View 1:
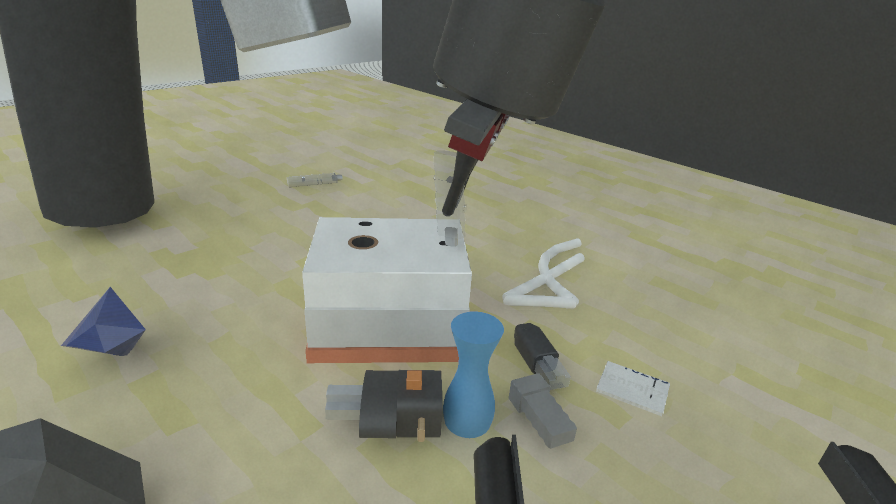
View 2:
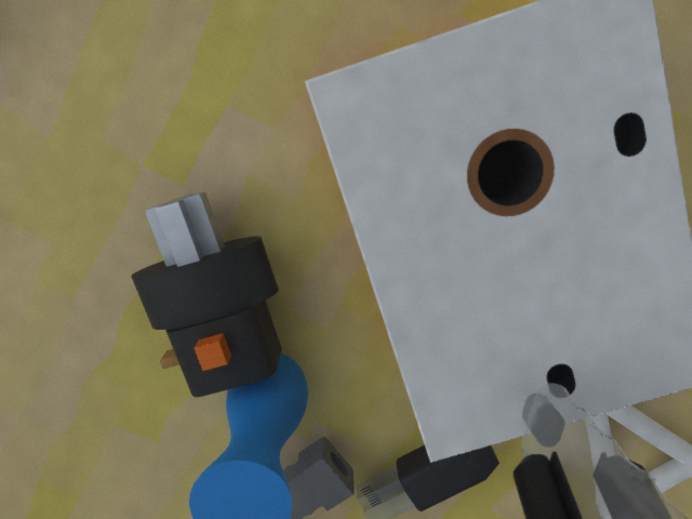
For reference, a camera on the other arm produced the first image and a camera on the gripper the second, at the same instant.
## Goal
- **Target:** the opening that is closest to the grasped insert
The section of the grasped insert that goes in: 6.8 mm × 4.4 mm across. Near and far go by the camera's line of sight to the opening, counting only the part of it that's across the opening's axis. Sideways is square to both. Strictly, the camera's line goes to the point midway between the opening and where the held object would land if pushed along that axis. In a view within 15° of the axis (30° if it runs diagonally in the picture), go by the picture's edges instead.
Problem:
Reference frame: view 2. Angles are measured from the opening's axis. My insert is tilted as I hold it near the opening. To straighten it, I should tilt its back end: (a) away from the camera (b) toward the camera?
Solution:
a
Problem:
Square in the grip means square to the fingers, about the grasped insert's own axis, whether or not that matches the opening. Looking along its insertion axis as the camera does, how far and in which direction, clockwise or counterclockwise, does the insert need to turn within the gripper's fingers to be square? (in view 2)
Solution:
It needs to turn 10.4° counterclockwise in the fingers.
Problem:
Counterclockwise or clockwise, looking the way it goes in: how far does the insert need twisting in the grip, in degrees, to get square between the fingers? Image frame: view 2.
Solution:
counterclockwise, 10.4 degrees
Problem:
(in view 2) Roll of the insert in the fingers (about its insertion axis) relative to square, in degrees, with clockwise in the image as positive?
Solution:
10.4°
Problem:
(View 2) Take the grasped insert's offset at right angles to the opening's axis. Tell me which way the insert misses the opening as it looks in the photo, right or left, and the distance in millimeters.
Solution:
Left, 7.3 millimeters
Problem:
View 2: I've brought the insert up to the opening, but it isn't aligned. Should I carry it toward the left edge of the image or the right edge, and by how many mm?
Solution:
The right edge, 7.3 mm
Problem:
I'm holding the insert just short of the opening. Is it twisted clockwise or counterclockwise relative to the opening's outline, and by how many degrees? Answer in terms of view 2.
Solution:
Clockwise, 29.8 degrees.
